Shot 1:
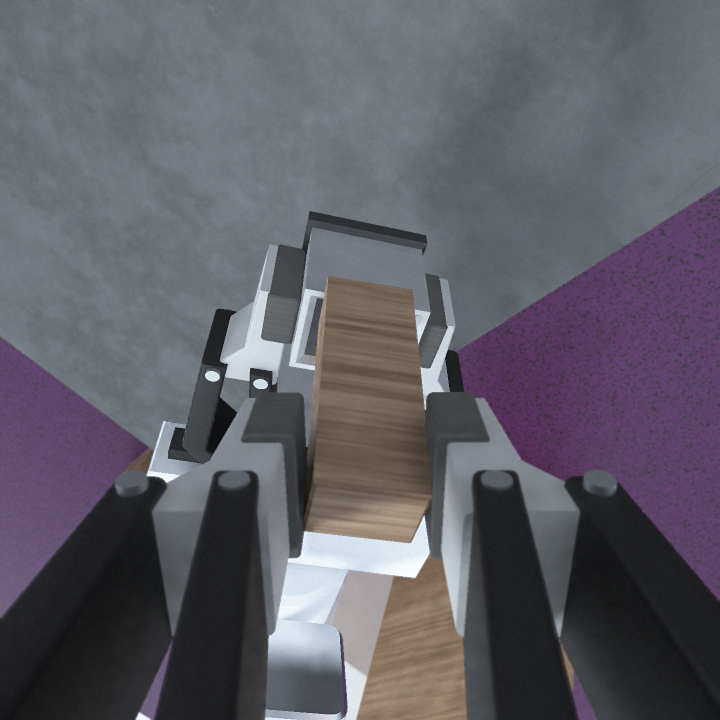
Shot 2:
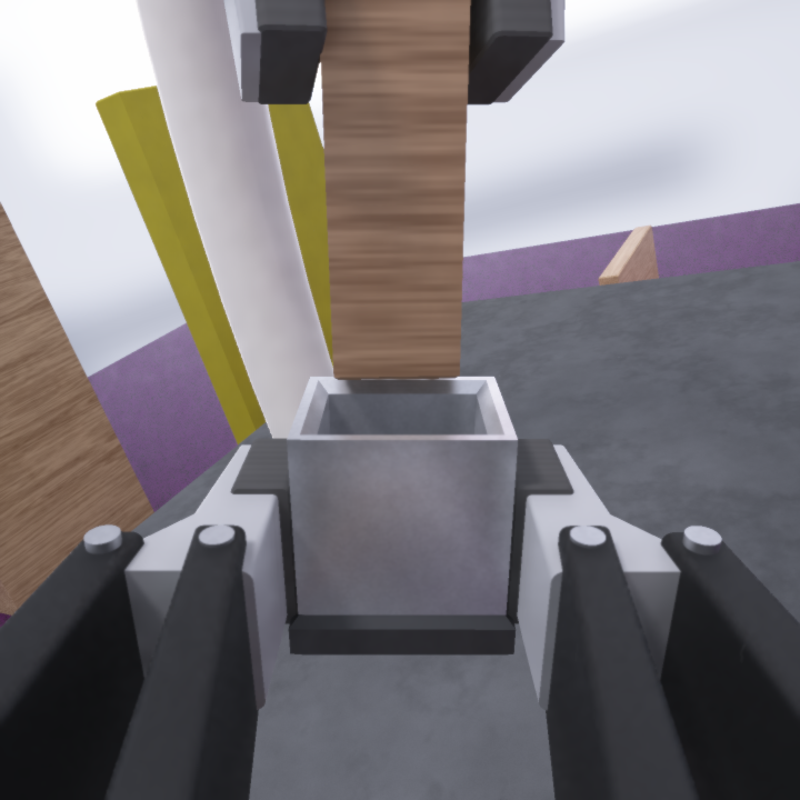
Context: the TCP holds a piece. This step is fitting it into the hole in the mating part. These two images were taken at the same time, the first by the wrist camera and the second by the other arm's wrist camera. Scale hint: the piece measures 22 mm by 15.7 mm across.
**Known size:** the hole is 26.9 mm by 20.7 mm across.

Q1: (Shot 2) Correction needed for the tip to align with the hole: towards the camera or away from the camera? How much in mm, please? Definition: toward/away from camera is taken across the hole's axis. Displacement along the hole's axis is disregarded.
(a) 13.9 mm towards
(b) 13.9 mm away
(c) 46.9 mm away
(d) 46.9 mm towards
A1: a

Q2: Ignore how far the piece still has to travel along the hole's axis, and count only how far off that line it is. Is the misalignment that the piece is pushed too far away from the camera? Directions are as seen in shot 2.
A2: Yes

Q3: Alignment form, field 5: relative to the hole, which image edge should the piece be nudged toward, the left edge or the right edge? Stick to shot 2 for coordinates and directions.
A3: Right edge

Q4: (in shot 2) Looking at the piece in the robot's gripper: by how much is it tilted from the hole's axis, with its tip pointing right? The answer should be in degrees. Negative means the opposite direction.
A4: 0

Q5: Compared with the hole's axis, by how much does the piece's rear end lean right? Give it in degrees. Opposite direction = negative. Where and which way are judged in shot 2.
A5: 0

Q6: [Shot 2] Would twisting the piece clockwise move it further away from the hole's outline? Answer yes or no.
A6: No

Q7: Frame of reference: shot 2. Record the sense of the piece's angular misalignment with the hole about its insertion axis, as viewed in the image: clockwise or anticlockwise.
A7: anticlockwise

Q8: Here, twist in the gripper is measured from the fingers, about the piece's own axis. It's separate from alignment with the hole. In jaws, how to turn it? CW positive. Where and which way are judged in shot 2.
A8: -12°

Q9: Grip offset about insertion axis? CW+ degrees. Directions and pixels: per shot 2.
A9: +12°
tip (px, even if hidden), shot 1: [364, 305]
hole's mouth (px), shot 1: [357, 340]
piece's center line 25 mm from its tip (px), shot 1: [364, 369]
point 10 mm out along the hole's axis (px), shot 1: [357, 364]
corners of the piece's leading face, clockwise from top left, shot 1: [330, 276], [409, 289], [396, 331], [321, 319]
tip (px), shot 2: [395, 366]
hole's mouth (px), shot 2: [402, 404]
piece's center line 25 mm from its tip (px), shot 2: [394, 228]
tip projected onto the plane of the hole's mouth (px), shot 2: [395, 376]
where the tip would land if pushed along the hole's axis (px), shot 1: [364, 300]

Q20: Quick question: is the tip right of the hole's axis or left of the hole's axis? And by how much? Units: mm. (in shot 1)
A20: 2.1 mm right
